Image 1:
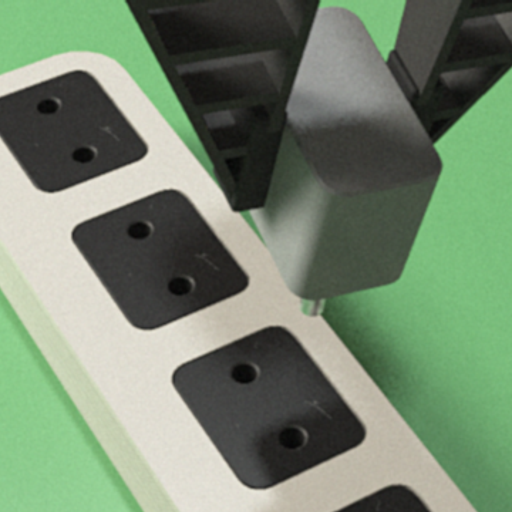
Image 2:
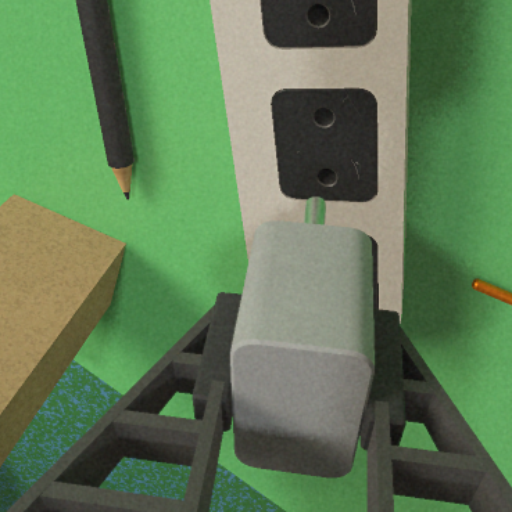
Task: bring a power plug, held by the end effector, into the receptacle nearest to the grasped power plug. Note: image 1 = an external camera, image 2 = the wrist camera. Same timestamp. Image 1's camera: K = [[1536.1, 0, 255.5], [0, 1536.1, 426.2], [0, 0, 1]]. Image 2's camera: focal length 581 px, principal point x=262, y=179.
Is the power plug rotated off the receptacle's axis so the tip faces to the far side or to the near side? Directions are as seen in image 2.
near side
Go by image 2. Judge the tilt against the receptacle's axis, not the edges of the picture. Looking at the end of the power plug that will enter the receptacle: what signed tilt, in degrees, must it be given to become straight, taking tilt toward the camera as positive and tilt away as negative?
-5°
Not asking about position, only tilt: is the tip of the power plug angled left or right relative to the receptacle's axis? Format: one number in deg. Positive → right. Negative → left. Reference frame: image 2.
-8
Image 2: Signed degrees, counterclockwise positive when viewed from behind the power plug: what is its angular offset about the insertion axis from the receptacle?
-8
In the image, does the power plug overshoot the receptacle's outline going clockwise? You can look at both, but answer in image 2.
Yes.
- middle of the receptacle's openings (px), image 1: x=267, y=404
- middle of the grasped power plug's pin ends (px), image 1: x=290, y=268
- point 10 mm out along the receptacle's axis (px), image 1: x=268, y=373
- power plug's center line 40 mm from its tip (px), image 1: x=335, y=112
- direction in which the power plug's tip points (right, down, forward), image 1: [-0.16, 0.54, 0.82]
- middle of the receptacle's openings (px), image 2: x=325, y=148
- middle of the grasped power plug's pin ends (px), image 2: x=313, y=235
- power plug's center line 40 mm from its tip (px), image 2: x=298, y=397
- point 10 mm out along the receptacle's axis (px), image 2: x=319, y=165
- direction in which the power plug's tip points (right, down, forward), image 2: [0.13, -0.62, 0.77]
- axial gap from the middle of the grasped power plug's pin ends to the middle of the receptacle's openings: 39.4 mm
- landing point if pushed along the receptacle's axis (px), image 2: x=338, y=151
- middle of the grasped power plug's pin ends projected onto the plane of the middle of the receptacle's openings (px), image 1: x=285, y=401
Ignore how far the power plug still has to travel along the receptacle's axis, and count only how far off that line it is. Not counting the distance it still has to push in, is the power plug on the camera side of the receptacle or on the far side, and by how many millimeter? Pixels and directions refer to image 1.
On the far side, 1.0 mm.
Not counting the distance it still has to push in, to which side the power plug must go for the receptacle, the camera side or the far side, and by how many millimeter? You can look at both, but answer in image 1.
To the camera side, 1.0 mm.
